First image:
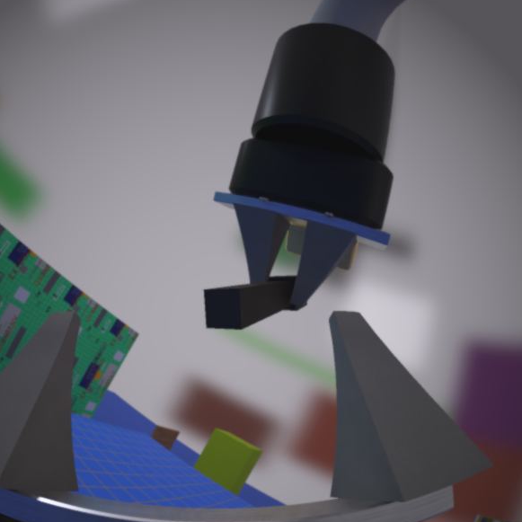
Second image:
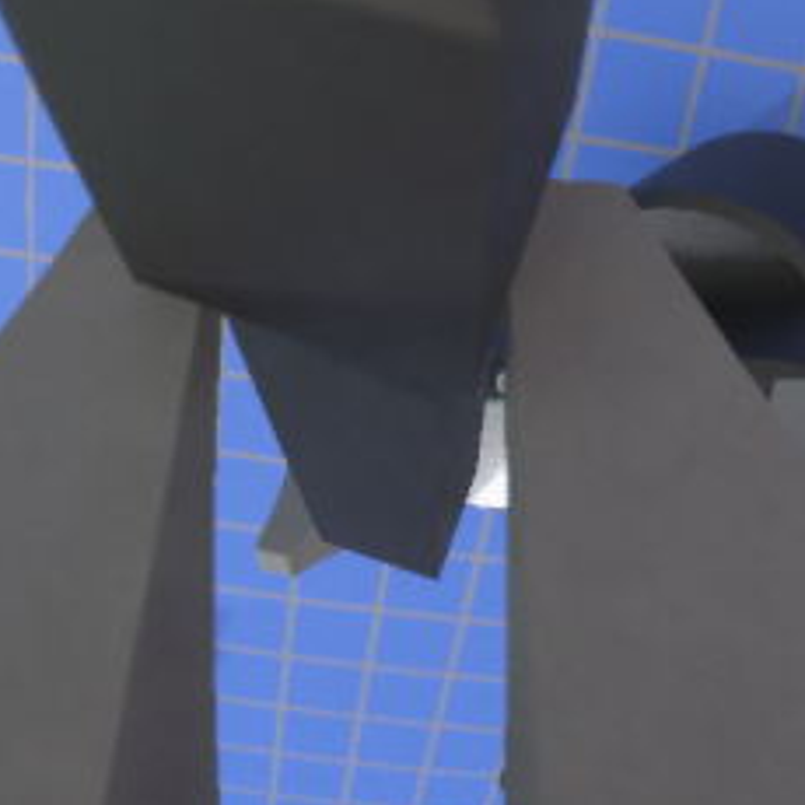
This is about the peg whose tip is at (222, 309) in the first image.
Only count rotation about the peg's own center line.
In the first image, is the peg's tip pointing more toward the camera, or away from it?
toward
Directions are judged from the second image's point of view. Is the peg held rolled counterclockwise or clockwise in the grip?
clockwise
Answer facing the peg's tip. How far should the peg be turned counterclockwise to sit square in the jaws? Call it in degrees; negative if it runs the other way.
-19
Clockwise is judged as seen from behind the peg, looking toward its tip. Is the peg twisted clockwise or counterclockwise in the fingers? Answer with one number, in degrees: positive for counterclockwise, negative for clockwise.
-19
